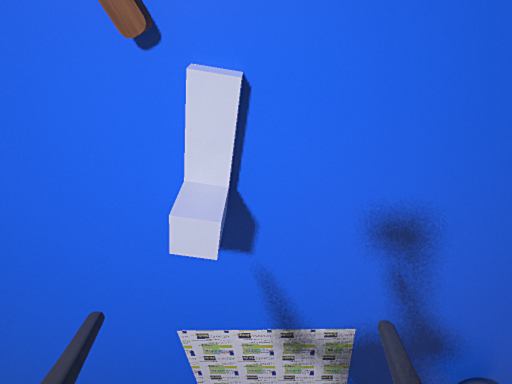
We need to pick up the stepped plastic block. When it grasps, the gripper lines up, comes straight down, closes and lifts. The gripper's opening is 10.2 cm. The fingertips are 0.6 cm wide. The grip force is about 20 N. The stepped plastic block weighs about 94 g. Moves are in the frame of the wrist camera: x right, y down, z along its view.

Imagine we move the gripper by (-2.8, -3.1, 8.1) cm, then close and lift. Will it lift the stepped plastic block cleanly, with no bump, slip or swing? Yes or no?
No

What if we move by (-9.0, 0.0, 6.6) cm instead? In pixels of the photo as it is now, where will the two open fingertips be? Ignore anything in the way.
(5, 270) and (176, 275)
